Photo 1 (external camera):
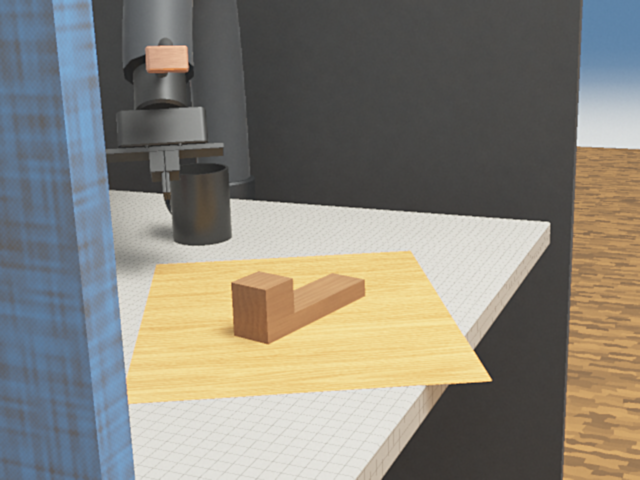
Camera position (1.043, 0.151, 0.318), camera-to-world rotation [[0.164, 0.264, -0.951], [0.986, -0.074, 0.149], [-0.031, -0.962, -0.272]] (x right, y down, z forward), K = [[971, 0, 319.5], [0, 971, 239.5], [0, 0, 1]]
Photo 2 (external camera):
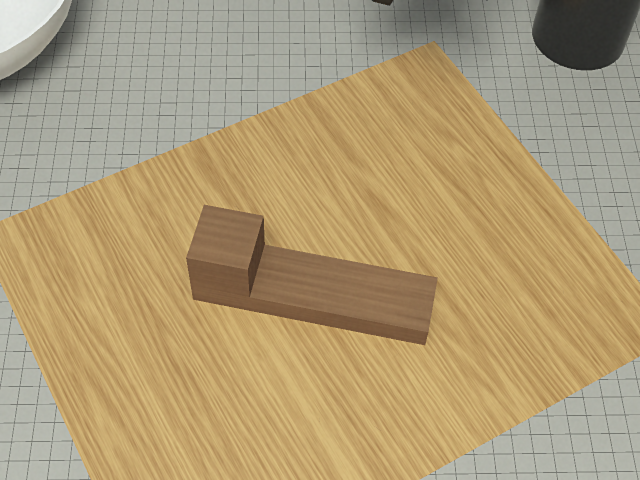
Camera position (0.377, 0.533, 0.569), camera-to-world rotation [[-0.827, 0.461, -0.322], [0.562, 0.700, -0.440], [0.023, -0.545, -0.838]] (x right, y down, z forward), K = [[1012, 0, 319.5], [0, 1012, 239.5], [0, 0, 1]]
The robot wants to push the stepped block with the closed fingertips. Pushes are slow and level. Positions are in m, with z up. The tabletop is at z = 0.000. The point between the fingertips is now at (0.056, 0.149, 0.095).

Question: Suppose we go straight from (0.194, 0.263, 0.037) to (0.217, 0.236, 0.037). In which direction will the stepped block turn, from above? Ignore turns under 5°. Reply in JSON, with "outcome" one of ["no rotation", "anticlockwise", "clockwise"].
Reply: {"outcome": "no rotation"}
